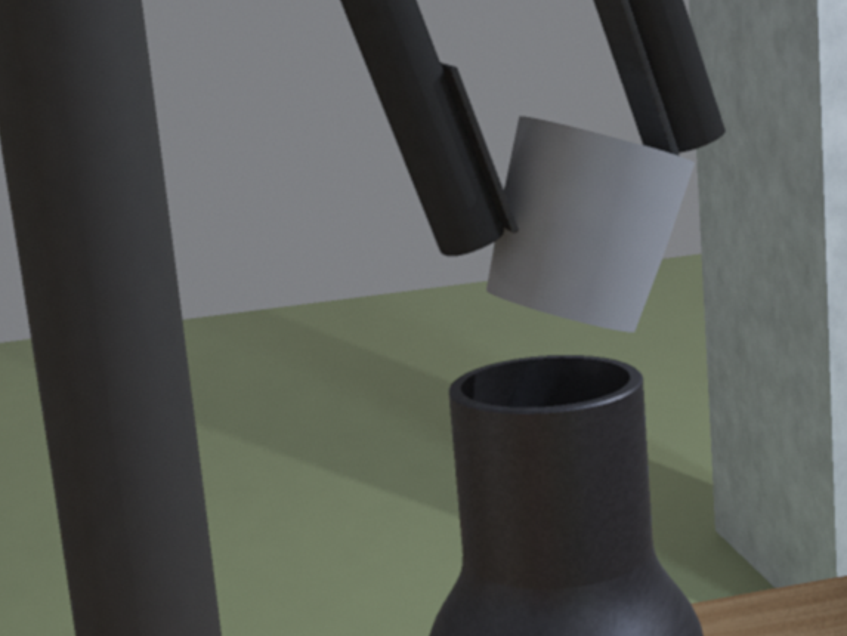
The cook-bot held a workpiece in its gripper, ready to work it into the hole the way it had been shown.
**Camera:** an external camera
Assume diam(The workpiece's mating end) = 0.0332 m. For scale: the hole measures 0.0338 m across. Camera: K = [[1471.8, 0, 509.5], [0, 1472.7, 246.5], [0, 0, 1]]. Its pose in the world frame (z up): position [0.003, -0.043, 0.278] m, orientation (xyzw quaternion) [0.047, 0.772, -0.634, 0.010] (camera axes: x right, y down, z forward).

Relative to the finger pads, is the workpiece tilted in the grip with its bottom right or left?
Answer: Left

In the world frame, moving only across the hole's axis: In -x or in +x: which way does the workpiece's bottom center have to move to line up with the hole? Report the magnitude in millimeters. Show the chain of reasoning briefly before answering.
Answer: Move right ≈ -3.9 mm, along [-1.00, 0.07, 0.00]
Move away from the camera ≈ 2.6 mm, along [-0.07, -1.00, 0.00]
x: -3.9 × -1.0 + 2.6 × -0.07 = 3.7 mm
Answer: +x, 3.7 mm

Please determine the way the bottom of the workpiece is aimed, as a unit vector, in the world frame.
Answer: [0.34, 0.13, -0.93]

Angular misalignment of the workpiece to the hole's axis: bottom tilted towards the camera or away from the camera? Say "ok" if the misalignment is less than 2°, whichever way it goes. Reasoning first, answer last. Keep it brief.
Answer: If it were straight, the workpiece would be seen about 76° from end-on
It's seen about 86° from end-on
Its top leans 86 - 76 = 10° away from the camera, so its bottom points towards the camera
Answer: Towards

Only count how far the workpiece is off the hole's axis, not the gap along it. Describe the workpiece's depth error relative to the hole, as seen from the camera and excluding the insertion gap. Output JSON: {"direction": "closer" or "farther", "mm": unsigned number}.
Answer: {"direction": "closer", "mm": 2.6}

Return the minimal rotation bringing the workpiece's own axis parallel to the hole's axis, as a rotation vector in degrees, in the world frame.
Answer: [-7, 20, 0]

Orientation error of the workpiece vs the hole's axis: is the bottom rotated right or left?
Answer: Left

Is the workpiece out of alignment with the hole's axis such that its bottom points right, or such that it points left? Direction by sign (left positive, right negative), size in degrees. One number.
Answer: 19

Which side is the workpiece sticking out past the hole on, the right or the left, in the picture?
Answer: right

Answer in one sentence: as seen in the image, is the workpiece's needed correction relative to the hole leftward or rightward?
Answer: Its needed correction is leftward.

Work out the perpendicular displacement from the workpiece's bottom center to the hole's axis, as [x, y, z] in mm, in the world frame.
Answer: [3.7, -2.9, 0.0]

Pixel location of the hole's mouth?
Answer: (545, 381)

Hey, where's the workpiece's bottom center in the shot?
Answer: (560, 310)

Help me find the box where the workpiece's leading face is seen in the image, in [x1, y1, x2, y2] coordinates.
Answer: [486, 289, 634, 331]

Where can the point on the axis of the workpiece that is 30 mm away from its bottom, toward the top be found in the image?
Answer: (600, 161)

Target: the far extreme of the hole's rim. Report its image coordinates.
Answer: (544, 358)

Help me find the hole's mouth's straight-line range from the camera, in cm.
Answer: 29.3 cm

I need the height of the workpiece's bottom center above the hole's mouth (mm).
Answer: 14.8 mm

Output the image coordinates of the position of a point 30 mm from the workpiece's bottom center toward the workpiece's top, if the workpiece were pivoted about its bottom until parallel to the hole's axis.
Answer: (549, 157)

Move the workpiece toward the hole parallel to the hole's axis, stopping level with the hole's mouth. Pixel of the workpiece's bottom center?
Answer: (565, 383)

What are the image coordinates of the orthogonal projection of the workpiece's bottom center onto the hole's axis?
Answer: (540, 308)

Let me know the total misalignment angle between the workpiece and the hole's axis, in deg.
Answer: 21°
